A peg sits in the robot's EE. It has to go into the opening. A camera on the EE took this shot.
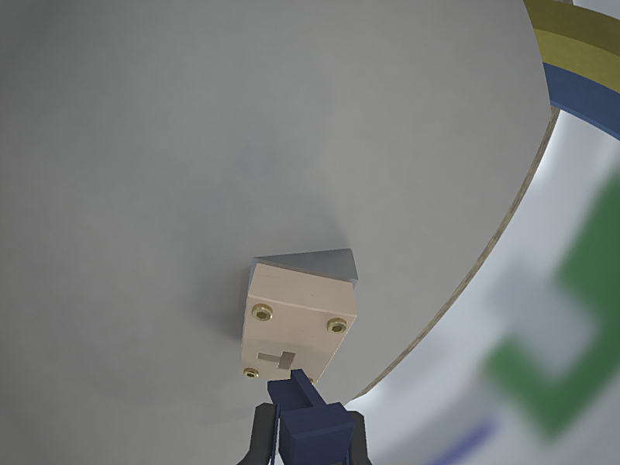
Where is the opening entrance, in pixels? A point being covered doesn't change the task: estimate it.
(274, 359)
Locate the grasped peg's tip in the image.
(284, 383)
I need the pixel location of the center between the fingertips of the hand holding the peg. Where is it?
(311, 410)
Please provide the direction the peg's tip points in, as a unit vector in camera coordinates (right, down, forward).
[-0.37, -0.05, 0.93]
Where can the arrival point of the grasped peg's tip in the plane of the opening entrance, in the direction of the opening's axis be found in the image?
(285, 367)
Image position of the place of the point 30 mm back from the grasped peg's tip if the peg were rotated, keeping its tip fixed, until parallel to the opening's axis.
(278, 454)
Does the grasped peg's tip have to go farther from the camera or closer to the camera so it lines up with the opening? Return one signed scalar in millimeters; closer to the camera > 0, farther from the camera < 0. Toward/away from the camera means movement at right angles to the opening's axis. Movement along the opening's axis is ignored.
+5
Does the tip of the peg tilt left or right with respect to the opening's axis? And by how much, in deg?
Left, 18°
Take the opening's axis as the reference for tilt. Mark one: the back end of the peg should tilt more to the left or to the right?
left
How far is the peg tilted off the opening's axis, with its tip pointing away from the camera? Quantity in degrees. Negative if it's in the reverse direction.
+30
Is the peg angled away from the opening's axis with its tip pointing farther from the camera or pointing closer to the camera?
Farther
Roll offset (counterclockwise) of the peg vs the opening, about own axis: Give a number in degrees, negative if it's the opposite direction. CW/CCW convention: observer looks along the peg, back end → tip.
+4
